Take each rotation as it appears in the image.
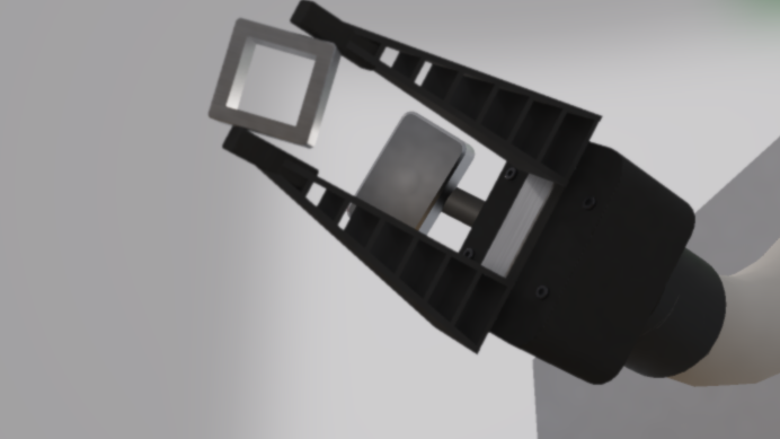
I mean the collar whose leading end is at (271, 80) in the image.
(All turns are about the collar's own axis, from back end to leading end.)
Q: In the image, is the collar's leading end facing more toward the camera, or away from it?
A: toward

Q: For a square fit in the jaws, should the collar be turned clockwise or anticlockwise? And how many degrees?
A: clockwise, 11 deg

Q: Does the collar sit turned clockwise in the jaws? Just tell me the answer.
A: no
